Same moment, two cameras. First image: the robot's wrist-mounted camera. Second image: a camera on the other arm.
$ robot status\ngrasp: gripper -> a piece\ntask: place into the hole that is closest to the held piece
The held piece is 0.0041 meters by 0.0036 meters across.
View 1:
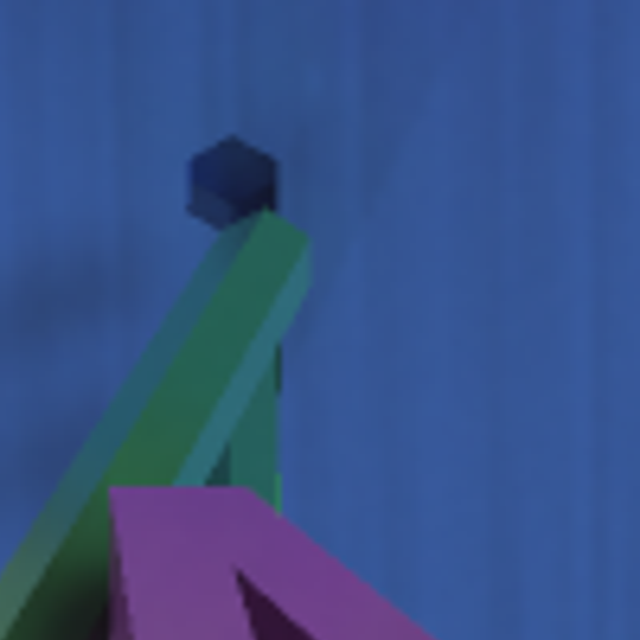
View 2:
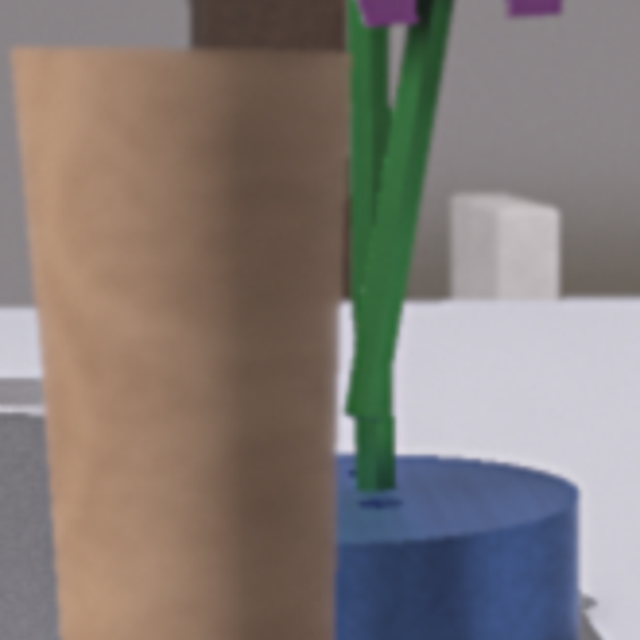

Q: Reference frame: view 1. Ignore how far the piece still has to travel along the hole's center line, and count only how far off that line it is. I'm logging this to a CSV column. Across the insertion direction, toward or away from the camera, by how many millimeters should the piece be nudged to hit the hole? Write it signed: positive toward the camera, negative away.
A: 0.6
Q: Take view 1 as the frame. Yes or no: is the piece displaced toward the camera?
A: No
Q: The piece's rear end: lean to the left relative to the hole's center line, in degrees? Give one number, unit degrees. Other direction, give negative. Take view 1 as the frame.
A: 10
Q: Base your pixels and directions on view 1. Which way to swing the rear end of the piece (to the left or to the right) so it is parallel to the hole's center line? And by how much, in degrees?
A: 10 degrees right
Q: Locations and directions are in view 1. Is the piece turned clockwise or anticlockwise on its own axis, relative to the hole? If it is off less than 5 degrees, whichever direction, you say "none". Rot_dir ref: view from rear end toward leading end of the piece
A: none
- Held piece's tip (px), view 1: [266, 256]
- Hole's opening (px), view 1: [232, 186]
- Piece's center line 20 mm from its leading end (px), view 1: [165, 429]
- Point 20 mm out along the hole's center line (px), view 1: [227, 338]
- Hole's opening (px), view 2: [381, 503]
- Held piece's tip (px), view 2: [363, 417]
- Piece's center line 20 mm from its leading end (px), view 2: [400, 194]
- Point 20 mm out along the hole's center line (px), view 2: [378, 279]
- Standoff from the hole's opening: 7.7 mm
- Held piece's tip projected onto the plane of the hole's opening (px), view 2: [364, 502]
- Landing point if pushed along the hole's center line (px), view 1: [266, 202]
